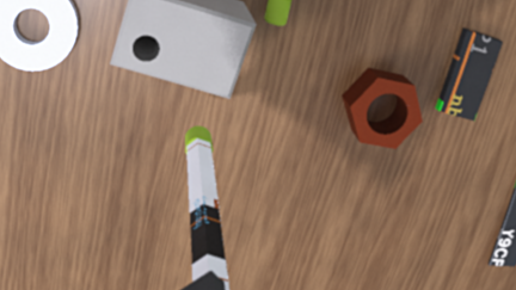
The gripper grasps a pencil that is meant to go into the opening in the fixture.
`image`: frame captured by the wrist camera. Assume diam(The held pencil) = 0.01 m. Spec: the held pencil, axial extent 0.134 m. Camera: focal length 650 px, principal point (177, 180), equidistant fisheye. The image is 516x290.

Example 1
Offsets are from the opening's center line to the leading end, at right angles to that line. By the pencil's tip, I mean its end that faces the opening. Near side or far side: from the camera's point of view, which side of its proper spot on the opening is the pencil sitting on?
Far side
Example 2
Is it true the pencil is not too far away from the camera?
No
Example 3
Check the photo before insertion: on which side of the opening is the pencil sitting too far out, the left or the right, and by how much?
The right, 20.0 mm
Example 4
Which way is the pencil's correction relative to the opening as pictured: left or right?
Left
